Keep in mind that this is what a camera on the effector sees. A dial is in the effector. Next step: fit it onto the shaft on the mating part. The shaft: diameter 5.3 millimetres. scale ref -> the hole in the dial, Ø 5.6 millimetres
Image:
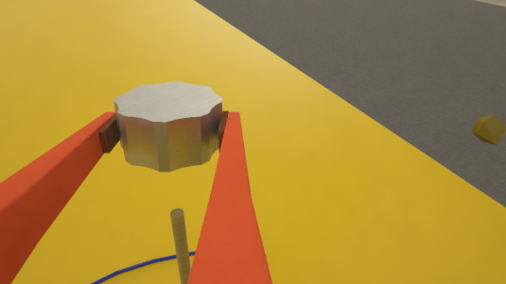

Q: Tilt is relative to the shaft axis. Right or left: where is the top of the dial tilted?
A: right
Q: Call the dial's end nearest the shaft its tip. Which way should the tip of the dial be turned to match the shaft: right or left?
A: Right
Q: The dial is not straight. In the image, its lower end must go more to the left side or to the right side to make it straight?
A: right
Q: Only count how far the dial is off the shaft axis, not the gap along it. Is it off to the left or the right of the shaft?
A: right
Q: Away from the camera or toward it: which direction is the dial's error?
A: Away from the camera.
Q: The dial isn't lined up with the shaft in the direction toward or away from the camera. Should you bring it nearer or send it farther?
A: Nearer
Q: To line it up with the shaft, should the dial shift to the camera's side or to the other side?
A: the camera's side
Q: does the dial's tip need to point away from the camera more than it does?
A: yes
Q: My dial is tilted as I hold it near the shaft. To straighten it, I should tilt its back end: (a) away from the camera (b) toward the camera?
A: b
